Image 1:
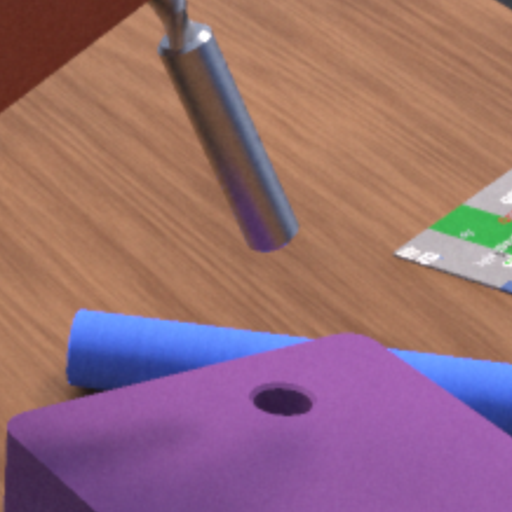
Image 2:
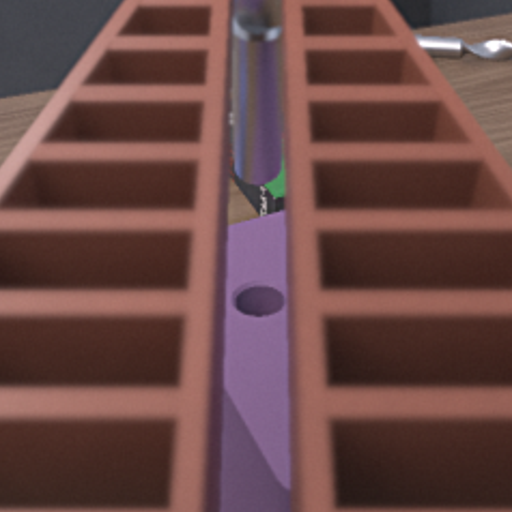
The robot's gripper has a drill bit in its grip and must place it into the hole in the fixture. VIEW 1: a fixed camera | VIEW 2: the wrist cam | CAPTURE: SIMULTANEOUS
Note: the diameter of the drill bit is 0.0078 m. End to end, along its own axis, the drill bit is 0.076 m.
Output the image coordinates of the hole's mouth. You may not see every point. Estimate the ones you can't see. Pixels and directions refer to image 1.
(283, 398)
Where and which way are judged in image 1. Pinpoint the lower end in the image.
(275, 238)
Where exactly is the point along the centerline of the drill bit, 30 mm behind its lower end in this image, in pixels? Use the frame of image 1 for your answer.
(194, 62)
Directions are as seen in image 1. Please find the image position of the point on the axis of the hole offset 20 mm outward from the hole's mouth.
(294, 275)
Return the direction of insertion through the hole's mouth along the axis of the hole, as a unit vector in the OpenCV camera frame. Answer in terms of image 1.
[-0.10, 0.90, 0.42]
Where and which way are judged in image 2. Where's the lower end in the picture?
(258, 167)
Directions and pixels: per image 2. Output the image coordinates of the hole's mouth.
(259, 297)
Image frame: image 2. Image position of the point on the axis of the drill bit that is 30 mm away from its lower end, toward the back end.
(257, 39)
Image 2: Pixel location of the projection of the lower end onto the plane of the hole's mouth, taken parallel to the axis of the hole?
(263, 310)
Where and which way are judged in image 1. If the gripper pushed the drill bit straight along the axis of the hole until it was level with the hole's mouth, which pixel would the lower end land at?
(260, 401)
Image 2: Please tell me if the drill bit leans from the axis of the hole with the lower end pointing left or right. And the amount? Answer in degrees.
Left, 1 deg
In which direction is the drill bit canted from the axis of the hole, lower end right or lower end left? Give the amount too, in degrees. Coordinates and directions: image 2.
Left, 1 deg
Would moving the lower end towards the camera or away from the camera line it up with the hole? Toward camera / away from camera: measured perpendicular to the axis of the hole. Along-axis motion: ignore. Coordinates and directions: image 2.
Away
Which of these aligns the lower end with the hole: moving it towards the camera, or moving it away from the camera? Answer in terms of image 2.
Away
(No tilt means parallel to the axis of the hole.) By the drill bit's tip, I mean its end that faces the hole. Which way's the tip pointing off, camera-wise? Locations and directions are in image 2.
Away from the camera.
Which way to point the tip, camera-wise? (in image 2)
Toward the camera.
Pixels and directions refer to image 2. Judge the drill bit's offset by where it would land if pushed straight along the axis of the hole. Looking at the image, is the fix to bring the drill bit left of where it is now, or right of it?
The fix is to bring it left.
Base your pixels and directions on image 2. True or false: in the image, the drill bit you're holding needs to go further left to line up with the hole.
True
